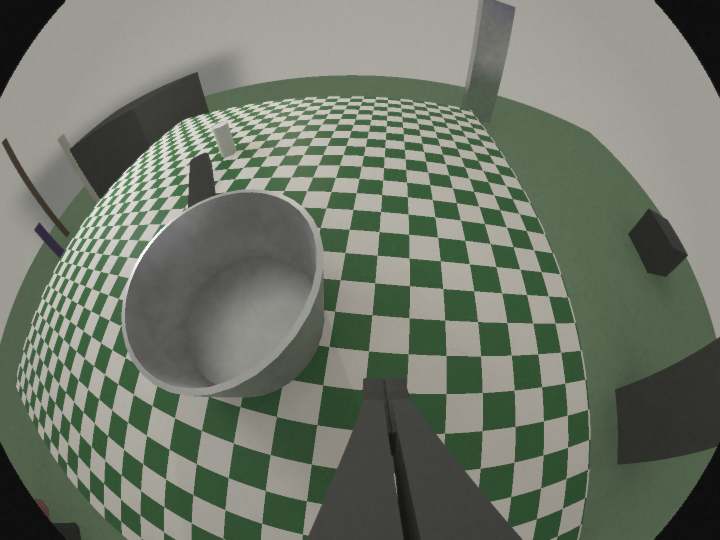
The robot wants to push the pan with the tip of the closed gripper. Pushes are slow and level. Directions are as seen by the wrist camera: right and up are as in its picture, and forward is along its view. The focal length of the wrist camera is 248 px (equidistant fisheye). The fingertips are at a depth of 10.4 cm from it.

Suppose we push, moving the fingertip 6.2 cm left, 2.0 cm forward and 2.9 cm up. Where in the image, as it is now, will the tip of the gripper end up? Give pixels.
(263, 318)

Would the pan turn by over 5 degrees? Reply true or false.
false

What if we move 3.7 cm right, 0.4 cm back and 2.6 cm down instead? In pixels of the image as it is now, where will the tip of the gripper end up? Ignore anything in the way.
(455, 430)

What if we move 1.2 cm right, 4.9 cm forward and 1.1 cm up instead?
(395, 338)
